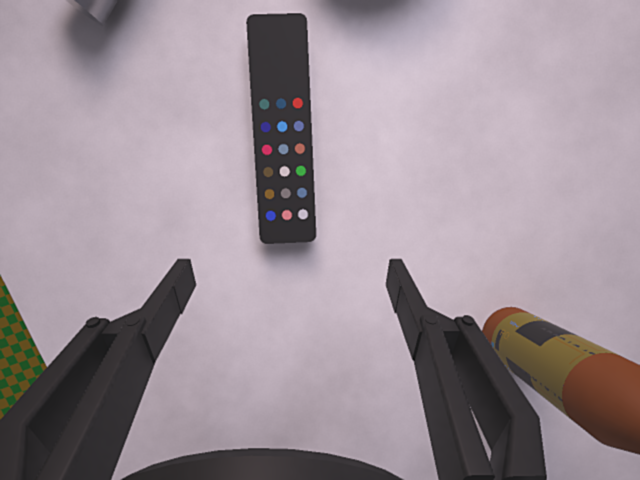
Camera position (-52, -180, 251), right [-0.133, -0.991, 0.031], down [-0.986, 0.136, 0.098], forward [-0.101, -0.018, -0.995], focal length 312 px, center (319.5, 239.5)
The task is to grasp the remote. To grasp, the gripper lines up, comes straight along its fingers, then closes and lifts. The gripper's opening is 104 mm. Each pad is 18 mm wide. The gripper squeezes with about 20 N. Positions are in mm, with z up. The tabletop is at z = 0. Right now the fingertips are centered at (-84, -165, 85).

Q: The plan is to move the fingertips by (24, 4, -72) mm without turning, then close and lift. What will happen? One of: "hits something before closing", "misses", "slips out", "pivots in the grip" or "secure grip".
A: secure grip

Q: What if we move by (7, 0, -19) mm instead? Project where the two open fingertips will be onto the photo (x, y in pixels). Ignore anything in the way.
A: (203, 254) and (378, 254)

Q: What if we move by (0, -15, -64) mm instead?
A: (246, 251) and (386, 252)
